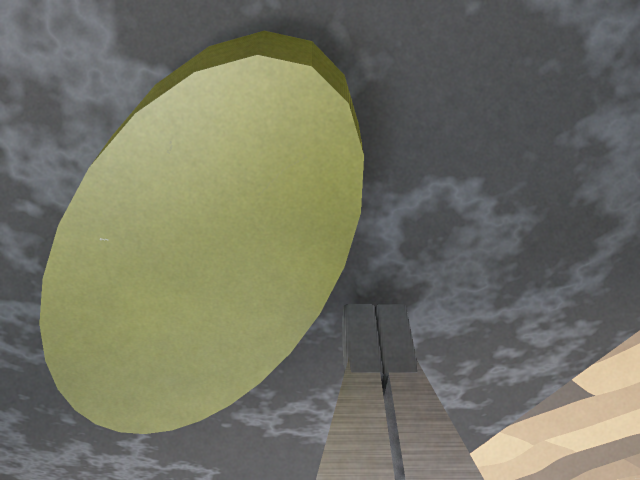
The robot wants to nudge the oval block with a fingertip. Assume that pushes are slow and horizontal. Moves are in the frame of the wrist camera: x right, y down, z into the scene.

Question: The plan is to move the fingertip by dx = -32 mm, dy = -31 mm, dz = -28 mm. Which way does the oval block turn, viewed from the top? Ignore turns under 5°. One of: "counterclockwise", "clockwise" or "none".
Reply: counterclockwise

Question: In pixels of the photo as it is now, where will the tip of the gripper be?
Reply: (247, 201)

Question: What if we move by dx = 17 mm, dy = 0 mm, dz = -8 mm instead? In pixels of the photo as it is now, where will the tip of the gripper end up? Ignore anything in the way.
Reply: (441, 322)
